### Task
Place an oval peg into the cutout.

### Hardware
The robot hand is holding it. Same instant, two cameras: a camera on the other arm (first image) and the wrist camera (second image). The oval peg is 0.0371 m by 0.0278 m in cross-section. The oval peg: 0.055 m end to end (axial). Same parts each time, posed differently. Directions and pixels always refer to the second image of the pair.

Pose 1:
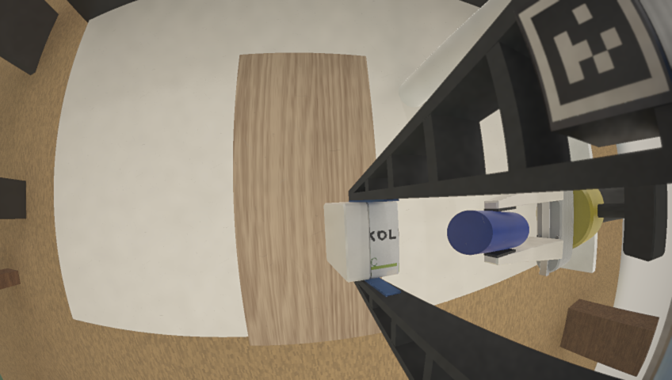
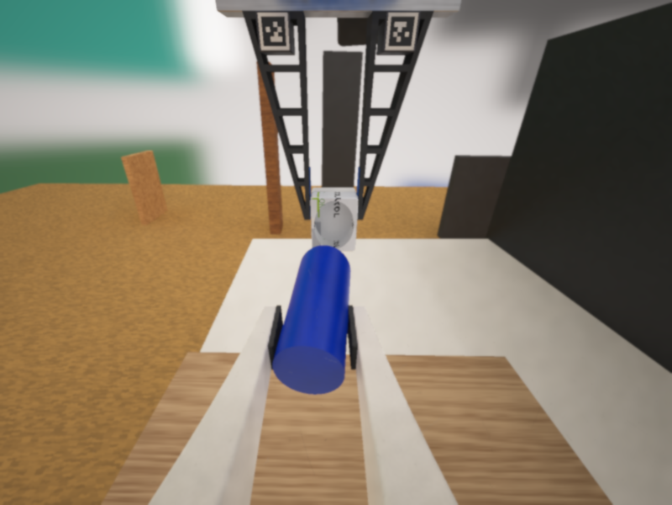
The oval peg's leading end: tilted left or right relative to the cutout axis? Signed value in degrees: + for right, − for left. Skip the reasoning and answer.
+7
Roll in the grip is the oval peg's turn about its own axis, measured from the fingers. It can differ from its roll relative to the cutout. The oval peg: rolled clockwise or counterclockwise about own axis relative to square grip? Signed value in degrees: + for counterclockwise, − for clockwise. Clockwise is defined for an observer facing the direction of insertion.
-3
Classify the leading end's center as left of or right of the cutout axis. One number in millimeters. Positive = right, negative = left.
-6.6
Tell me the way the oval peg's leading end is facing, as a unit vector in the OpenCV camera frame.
[0.11, -0.63, 0.76]

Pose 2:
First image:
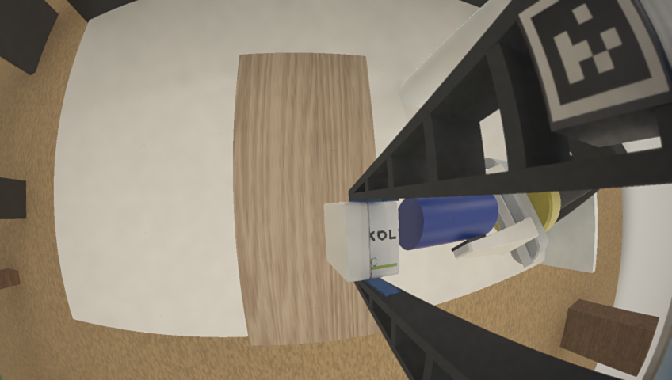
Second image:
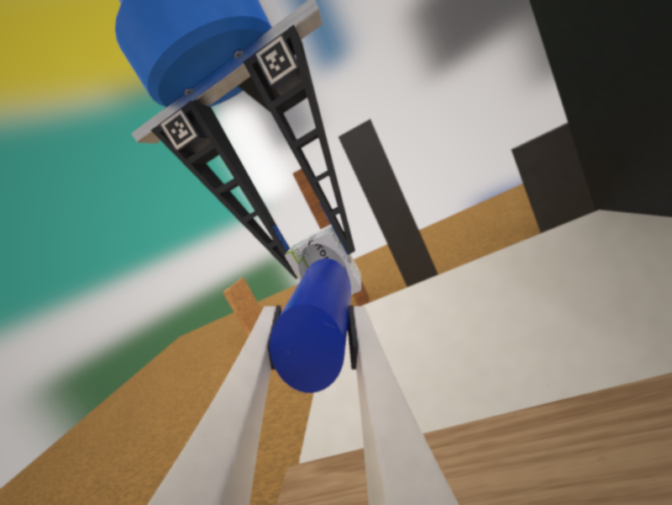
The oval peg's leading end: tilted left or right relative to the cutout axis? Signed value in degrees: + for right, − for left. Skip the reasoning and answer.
+1
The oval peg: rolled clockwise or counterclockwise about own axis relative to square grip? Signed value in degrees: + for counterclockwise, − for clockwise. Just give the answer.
-2
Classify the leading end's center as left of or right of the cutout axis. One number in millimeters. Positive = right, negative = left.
+4.8
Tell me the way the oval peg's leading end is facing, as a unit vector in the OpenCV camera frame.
[0.13, -0.27, 0.95]

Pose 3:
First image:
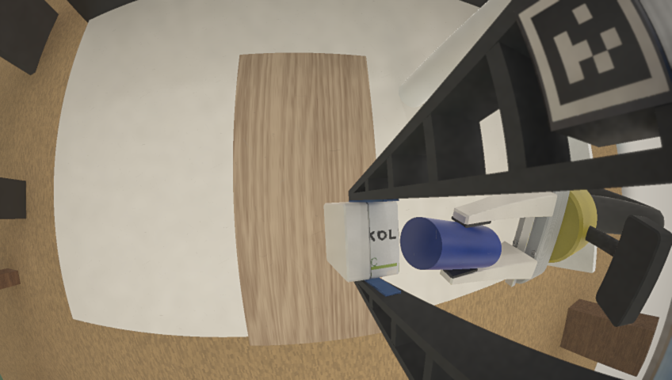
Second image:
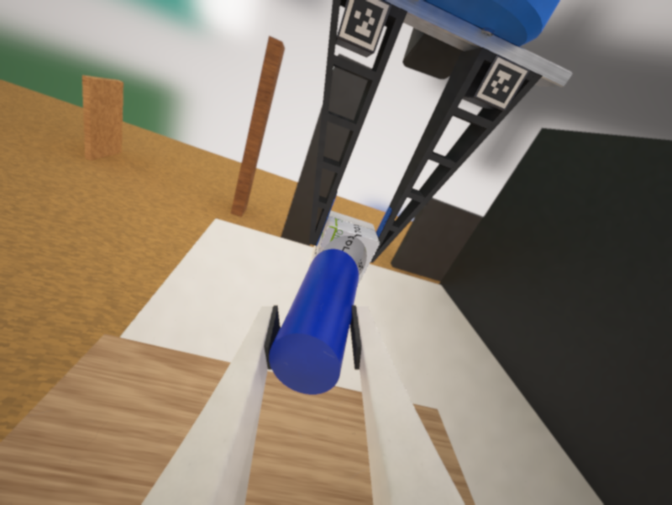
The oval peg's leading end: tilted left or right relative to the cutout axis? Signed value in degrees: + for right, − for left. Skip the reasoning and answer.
+13
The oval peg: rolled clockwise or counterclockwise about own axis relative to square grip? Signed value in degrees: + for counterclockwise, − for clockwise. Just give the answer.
-9
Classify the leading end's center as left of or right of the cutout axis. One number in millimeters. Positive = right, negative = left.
-5.8
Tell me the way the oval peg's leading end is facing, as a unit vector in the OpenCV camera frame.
[0.22, -0.53, 0.82]
